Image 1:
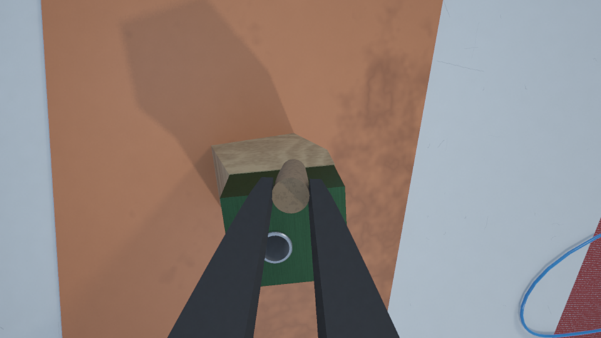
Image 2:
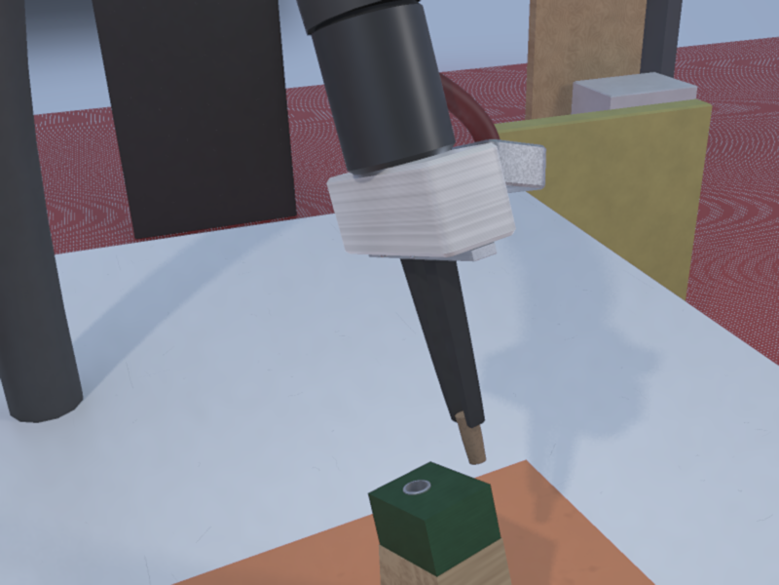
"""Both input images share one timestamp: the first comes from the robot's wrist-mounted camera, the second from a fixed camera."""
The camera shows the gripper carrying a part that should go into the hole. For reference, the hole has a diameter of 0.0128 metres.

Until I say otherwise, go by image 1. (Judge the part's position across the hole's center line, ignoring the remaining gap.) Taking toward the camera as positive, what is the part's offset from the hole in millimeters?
36 mm
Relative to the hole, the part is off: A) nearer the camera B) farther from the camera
A
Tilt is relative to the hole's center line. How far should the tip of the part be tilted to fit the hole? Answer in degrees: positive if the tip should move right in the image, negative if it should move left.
-4°
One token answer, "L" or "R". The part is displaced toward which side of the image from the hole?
R
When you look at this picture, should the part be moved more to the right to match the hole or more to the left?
left
